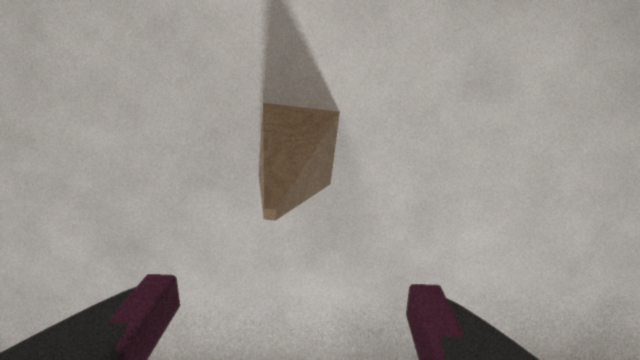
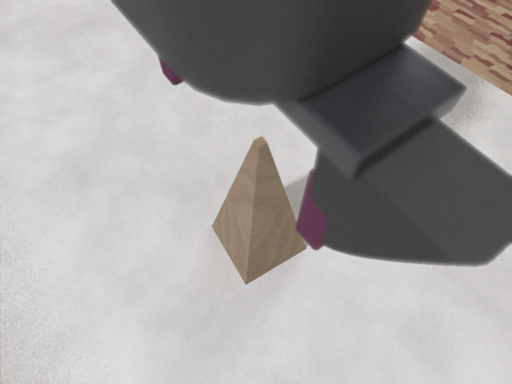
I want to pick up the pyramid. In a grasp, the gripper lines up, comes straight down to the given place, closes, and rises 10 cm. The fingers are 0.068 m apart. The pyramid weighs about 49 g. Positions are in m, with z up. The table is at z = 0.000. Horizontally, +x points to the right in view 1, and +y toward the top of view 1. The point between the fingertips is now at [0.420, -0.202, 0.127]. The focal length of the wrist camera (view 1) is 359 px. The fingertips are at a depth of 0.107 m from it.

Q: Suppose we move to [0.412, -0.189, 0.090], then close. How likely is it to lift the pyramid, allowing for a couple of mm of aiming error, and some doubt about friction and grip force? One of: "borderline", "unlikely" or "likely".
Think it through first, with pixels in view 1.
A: Open fingertips: [192, 201] and [368, 207]
Their height above the table: 0.090 m
Way in: clear.
The fingers overlap it by 0.015 m from their tips.
Width at the pads: 0.010 m
Once gripped, the pads press on it about 10° from head-on.
Weight: about 49 g
Center of mass: [293, 156], 0.002 m horizontally from the middle of where it's gripped
The pads can hold that.
Answer: likely
